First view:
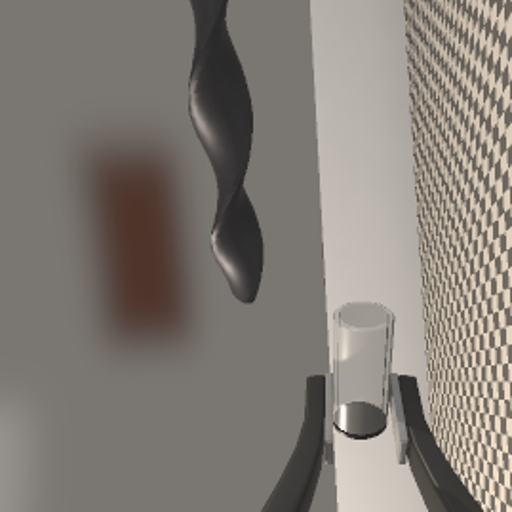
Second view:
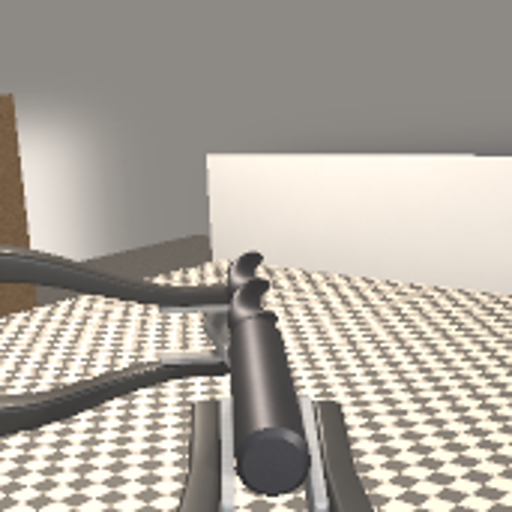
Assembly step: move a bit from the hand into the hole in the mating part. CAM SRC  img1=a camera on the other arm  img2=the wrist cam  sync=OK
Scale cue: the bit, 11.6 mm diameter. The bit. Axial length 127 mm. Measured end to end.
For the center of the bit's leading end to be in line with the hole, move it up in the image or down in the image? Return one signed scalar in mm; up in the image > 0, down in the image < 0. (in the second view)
-29.2
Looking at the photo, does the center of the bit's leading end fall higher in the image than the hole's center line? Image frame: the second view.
yes
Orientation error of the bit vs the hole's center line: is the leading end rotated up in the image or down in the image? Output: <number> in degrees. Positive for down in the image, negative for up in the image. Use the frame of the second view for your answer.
-1
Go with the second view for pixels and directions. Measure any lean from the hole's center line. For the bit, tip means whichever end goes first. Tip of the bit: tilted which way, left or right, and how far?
11° to the right
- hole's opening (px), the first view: [363, 314]
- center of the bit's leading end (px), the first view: [242, 289]
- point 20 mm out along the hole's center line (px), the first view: [366, 238]
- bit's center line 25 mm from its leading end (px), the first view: [230, 192]
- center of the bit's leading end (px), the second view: [244, 264]
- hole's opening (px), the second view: [247, 351]
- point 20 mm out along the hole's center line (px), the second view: [263, 372]
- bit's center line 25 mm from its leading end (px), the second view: [248, 287]
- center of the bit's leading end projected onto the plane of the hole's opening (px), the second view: [238, 258]
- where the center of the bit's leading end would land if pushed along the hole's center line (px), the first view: [245, 320]
